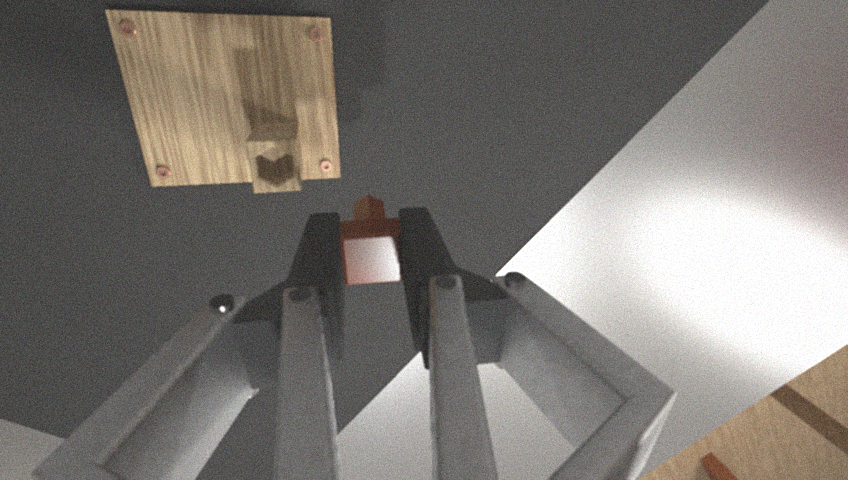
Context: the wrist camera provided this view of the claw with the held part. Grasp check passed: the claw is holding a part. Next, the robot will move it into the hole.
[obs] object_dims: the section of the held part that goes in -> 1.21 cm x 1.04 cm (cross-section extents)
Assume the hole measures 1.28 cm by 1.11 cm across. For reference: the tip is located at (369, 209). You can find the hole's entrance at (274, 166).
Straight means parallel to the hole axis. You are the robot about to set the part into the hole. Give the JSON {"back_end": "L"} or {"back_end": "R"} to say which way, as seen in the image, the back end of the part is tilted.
{"back_end": "L"}

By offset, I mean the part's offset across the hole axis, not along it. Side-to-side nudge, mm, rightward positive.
-29.8 mm

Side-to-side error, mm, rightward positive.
29.8 mm

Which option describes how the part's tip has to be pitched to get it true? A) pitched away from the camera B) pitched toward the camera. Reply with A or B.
A

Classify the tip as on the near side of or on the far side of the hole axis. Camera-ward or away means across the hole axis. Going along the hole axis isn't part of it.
Far side

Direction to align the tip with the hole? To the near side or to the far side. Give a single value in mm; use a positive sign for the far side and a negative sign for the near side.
-15.8

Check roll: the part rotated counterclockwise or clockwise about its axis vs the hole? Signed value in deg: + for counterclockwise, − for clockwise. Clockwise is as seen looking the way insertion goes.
2

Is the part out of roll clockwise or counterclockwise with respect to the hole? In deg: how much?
2° counterclockwise

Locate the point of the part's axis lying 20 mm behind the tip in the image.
(371, 238)

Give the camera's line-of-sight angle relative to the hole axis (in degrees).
16

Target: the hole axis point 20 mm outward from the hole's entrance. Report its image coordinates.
(269, 185)

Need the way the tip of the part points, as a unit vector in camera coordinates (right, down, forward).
[-0.14, -0.50, 0.85]

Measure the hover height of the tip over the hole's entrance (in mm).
3.0

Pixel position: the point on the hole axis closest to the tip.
(273, 169)

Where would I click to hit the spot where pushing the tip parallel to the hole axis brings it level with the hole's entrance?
(368, 206)

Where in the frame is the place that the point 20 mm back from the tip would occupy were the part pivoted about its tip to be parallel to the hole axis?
(376, 232)
